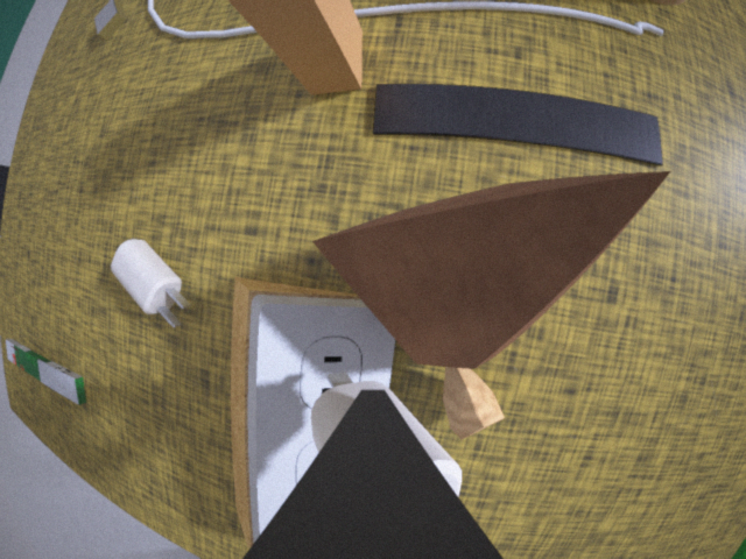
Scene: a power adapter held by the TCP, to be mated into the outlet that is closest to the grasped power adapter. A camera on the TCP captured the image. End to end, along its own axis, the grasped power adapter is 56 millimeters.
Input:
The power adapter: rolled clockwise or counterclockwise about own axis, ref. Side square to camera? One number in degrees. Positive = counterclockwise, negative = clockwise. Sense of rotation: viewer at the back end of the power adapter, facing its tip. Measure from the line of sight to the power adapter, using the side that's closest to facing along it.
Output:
-23.2
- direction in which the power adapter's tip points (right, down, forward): [-0.36, -0.20, 0.91]

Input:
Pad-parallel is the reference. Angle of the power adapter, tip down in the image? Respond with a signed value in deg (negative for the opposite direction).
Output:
0.0
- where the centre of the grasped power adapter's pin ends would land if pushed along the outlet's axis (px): (318, 372)
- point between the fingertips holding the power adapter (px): (372, 449)

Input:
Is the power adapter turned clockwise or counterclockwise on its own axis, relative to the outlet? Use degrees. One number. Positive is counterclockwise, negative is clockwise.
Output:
9.3

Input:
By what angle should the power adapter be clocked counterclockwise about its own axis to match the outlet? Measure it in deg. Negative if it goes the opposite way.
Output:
-9.3

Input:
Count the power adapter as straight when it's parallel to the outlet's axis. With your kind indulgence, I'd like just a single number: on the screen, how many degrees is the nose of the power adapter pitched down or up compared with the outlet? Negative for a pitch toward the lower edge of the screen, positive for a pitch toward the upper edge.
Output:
+4.6°

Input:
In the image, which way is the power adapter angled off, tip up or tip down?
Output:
Tip up
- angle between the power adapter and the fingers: 21.1 degrees
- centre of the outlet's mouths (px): (331, 375)
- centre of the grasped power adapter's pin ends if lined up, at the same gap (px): (351, 393)
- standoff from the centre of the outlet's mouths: 18 mm

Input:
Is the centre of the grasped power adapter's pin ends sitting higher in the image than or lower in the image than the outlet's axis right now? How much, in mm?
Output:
2 mm higher

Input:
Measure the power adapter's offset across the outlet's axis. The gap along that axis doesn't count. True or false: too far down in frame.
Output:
False

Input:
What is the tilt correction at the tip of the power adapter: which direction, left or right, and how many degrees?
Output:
Left, 6.4°

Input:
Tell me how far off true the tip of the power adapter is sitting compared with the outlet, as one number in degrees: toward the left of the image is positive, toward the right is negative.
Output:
-6.4°
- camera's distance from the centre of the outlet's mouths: 13.6 cm
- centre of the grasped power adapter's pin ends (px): (336, 391)
